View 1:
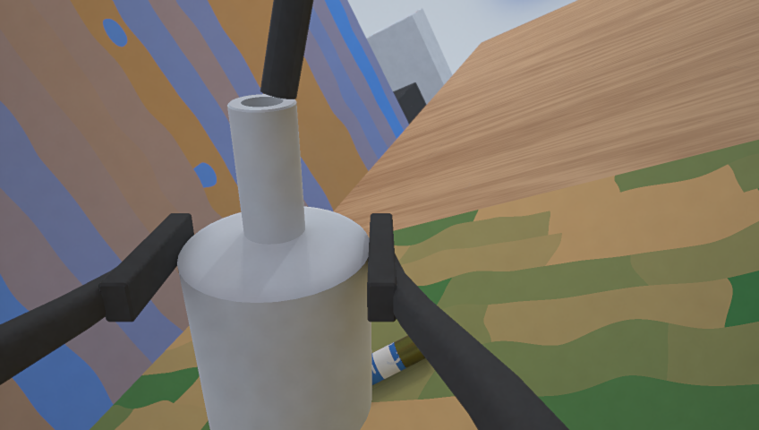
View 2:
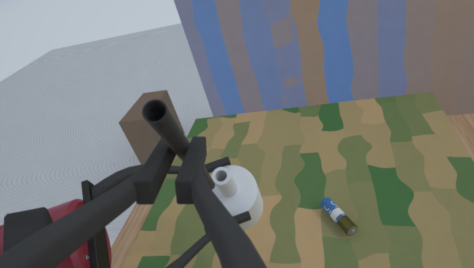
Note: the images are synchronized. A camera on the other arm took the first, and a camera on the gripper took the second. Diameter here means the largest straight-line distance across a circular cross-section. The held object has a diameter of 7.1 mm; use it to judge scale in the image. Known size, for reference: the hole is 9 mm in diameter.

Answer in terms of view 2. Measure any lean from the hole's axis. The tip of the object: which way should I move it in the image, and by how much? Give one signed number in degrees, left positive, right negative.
-8°

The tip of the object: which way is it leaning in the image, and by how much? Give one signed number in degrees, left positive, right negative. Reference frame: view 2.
8°

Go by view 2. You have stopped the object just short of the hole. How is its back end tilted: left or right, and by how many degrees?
Right, 8°

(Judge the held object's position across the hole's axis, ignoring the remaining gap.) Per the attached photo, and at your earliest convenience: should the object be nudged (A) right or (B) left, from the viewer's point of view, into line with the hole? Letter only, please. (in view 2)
A

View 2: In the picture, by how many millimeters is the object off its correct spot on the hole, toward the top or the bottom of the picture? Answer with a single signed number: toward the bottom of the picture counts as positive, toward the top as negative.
+8.1 mm

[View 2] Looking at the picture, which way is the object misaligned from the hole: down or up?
Down

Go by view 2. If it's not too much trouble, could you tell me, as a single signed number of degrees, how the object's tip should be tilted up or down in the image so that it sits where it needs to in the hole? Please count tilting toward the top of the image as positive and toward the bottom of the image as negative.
-11°

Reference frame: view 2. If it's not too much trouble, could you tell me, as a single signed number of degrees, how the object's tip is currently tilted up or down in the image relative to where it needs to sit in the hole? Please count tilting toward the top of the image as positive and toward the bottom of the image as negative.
+11°

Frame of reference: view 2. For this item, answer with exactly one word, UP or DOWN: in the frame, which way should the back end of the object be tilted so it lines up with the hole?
UP
